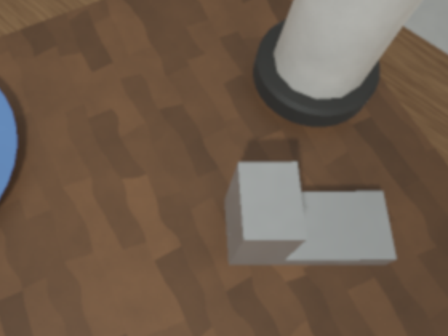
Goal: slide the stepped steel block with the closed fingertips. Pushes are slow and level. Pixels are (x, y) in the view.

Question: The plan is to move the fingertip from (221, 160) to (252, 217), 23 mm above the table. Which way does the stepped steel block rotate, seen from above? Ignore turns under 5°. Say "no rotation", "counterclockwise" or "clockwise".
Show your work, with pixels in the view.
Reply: In the view, it goes mostly down.
The center of mass is at (284, 220).
The push's line passes left of the center of mass.
Pushing down, left of the center of mass, turns it counterclockwise.
Answer: counterclockwise
